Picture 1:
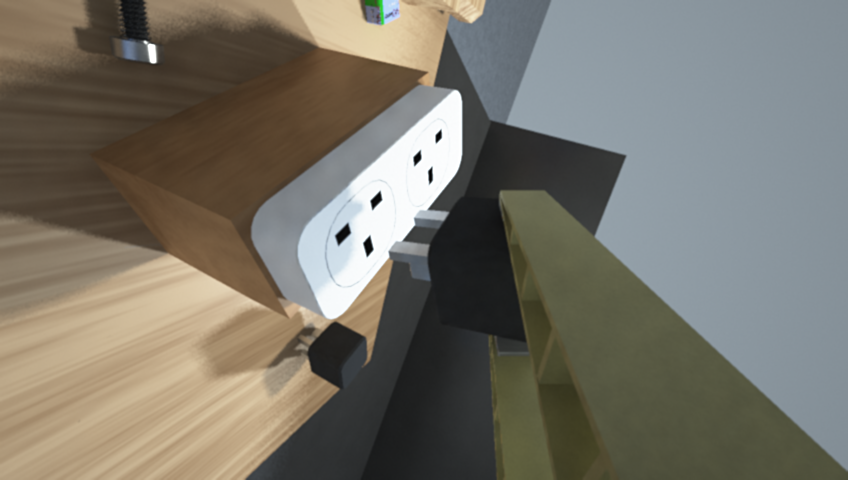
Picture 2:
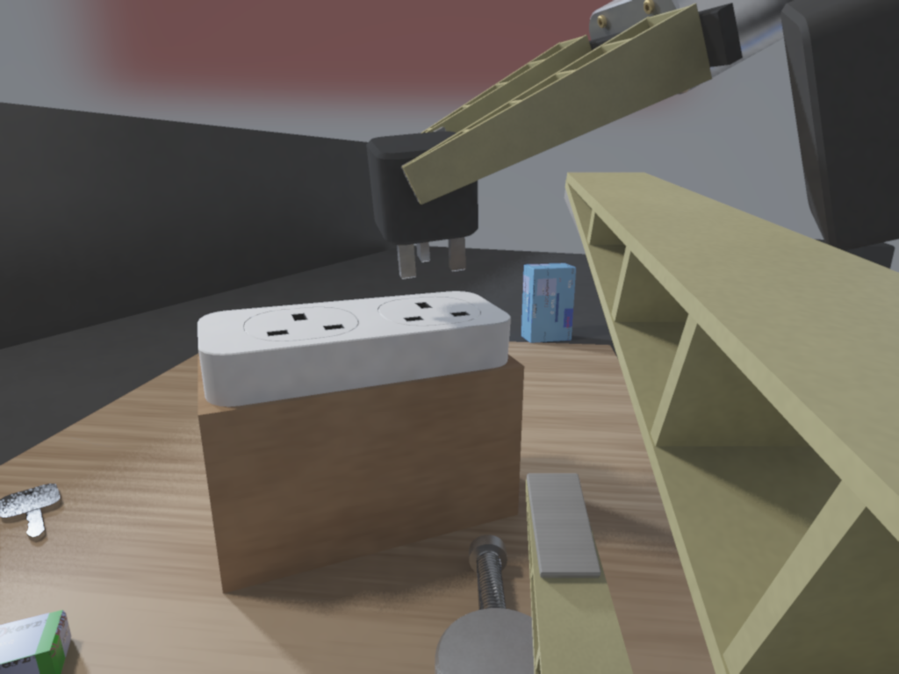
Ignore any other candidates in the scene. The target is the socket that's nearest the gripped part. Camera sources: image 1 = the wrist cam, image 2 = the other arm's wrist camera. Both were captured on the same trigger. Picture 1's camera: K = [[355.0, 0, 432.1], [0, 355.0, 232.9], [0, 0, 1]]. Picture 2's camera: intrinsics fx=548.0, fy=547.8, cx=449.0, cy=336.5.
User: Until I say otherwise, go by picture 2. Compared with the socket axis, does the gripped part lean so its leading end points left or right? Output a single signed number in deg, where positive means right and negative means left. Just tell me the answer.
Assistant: 4
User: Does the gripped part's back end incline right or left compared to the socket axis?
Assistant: left
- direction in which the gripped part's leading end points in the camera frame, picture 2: [0.04, 0.86, 0.51]
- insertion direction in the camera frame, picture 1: [-0.88, -0.29, 0.37]
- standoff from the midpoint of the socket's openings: 20 mm
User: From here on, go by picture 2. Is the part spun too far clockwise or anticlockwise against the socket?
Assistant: clockwise
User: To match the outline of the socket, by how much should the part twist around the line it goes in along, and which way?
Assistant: Anticlockwise, 7°.
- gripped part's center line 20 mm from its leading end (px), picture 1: (456,259)
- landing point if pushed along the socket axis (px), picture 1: (366,237)
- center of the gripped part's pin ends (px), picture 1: (408,252)
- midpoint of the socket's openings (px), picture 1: (365,233)
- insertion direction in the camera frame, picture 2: [-0.03, 0.94, 0.35]
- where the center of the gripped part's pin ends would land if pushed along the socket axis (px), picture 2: (426,308)
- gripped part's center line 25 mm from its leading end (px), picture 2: (424,209)
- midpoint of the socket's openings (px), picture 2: (429,310)
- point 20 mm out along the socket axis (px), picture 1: (407,248)
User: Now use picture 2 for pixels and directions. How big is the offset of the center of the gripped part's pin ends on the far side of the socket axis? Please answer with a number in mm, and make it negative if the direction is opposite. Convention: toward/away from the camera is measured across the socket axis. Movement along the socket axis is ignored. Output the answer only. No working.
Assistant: 2
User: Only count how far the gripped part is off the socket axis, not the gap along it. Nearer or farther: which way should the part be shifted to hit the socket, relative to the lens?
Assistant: Nearer
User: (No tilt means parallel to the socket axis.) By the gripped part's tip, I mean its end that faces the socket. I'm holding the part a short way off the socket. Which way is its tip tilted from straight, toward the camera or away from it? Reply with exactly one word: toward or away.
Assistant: away
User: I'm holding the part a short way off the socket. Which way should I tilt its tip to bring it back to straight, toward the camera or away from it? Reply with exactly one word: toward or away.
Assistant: toward
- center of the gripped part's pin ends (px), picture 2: (427,264)
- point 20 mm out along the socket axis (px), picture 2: (430,266)
